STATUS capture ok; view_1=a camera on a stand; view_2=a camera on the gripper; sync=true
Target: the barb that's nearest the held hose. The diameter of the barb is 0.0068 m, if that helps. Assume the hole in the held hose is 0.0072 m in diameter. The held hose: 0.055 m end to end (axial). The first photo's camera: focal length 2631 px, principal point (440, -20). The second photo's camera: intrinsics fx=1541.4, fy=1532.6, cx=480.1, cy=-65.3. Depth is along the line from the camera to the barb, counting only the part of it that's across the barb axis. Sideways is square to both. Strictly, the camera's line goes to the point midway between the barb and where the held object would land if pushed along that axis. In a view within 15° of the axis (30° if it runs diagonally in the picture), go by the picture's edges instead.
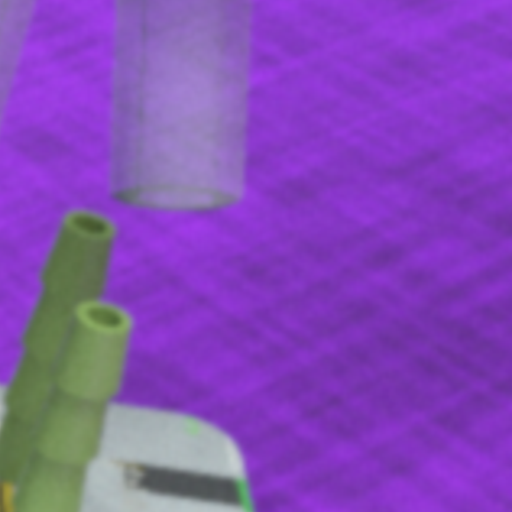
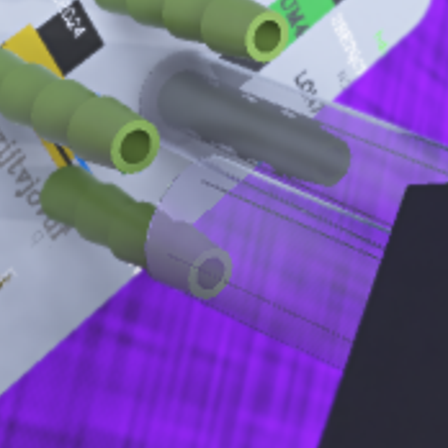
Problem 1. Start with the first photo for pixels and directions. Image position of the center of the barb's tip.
(104, 317)
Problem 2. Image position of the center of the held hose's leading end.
(175, 197)
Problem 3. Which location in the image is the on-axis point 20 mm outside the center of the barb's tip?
(161, 130)
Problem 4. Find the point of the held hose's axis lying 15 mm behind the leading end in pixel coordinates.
(182, 37)
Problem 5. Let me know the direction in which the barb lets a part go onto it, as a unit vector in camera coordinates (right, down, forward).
[-0.30, 0.89, 0.34]
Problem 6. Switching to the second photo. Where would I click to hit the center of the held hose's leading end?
(189, 219)
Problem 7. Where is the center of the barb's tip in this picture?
(135, 146)
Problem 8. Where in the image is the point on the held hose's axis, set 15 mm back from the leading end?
(327, 282)
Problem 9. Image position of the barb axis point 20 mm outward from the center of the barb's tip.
(258, 206)
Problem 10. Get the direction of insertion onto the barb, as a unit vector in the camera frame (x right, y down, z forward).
[-0.69, -0.16, 0.71]
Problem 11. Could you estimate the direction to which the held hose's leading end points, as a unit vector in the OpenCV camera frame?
[-0.86, -0.28, 0.42]
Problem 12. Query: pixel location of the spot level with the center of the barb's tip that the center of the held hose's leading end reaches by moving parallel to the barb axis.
(113, 179)
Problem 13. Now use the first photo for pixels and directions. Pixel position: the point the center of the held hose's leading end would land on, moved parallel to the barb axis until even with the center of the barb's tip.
(138, 316)
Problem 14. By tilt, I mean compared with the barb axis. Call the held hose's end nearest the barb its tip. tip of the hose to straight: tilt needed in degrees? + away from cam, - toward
+15°
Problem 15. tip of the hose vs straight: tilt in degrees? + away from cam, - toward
-15°
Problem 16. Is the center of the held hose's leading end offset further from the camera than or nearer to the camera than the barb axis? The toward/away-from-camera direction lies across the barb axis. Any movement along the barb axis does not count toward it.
Further
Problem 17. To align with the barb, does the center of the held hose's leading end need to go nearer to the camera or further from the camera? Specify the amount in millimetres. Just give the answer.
Nearer, 2 mm
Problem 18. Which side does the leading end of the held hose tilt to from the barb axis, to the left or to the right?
Right
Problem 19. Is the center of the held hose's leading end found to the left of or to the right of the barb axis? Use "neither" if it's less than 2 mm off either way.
Right
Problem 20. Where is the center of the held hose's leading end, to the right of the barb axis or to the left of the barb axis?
Right
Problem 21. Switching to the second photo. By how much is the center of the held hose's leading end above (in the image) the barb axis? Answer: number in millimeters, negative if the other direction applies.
-4
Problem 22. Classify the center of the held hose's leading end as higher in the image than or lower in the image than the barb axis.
Lower
